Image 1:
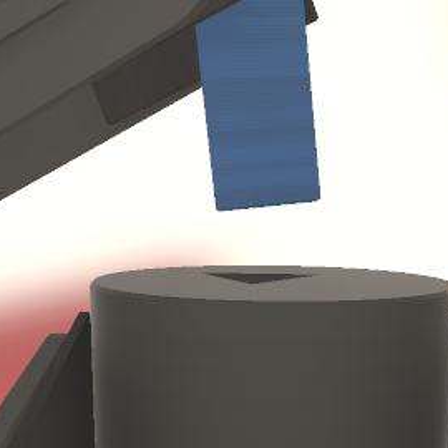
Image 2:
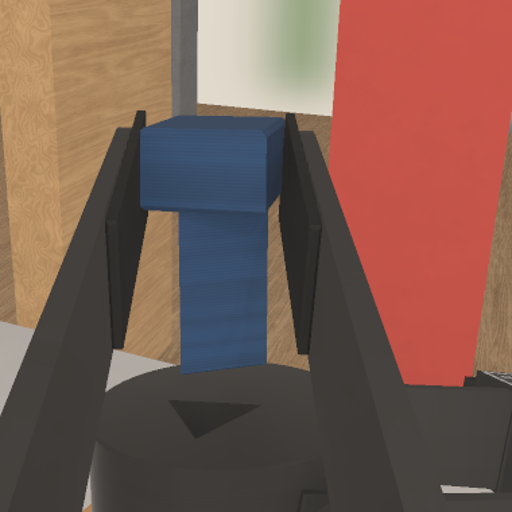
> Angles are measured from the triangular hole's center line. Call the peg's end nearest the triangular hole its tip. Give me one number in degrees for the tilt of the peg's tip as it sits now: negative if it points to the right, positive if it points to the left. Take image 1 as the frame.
-6.4°

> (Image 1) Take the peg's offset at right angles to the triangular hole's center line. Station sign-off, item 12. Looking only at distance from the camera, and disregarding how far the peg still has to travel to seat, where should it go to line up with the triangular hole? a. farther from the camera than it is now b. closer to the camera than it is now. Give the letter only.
a
